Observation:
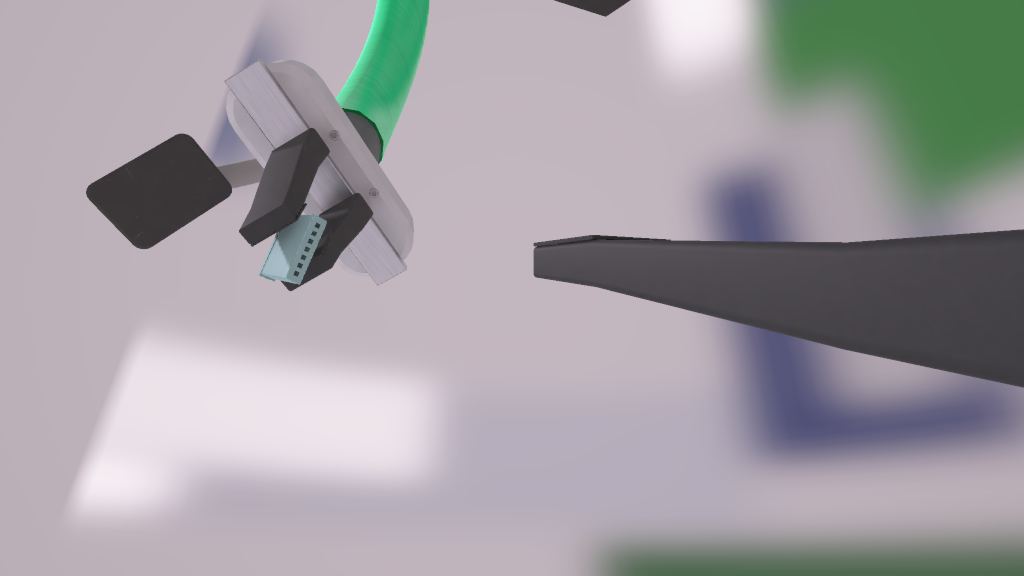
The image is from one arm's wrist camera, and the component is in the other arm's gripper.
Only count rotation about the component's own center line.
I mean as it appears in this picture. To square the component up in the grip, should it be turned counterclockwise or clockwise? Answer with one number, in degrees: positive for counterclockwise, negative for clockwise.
-28
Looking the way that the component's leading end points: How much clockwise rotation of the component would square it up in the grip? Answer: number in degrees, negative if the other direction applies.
-28
